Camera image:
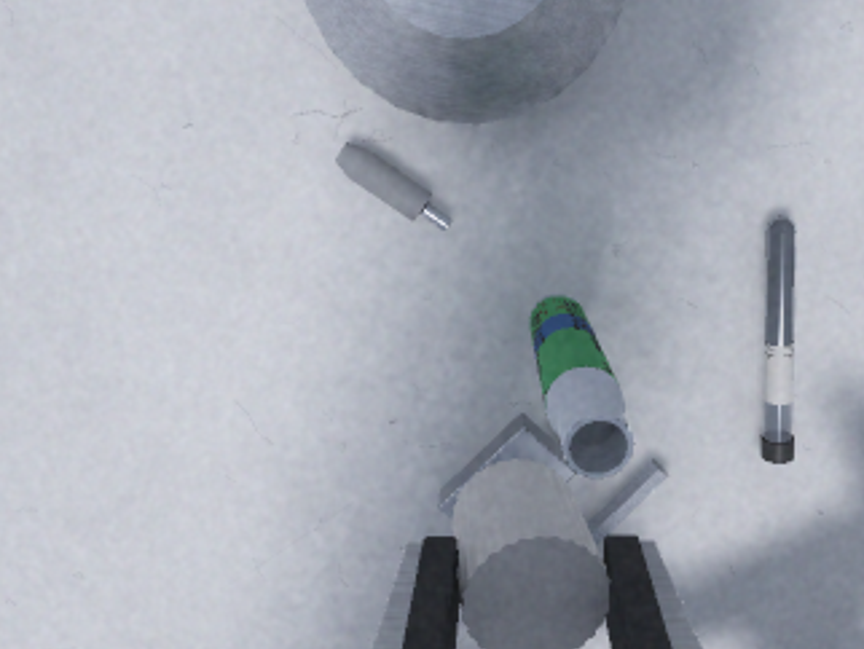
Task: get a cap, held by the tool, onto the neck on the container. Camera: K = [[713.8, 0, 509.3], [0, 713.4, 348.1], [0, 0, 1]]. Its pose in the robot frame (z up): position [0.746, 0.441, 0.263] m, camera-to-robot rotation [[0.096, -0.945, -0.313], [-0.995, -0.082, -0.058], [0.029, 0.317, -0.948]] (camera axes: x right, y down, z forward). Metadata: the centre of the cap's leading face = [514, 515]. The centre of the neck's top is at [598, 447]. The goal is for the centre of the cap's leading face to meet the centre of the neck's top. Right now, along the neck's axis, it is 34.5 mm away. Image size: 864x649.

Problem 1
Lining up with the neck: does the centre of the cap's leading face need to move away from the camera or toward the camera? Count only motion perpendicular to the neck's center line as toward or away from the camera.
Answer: Away
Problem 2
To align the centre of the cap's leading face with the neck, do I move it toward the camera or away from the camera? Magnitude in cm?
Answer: Away, 0.72 cm
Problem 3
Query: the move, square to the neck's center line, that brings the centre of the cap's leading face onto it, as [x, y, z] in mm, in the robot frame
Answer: [-1.0, -21.6, 0.0]
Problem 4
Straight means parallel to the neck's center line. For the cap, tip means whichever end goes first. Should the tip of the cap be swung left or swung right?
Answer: It should be swung right.
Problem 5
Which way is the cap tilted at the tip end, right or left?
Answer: Left
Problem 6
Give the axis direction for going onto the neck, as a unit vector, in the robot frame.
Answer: [0.00, 0.00, -1.00]
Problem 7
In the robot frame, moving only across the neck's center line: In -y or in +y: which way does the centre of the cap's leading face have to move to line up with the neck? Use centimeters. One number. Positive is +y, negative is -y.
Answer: -2.16
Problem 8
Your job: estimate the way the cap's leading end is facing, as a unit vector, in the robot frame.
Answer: [-0.02, 0.10, -0.99]
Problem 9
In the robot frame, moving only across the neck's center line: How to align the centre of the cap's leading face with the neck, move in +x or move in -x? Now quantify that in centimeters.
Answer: -x, 0.10 cm
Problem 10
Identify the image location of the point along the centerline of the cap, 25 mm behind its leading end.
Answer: [536, 598]
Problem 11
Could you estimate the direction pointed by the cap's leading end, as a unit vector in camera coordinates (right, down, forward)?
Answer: [-0.13, -0.31, 0.94]
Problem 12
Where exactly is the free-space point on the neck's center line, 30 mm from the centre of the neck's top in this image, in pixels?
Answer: [620, 514]
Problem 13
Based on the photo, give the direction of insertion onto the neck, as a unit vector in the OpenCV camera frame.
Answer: [-0.03, -0.32, 0.95]
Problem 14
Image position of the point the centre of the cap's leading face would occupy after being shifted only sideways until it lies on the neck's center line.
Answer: [624, 527]
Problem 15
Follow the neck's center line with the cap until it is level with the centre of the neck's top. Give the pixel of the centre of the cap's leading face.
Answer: [509, 437]
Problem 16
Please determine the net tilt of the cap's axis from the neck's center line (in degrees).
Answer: 6°
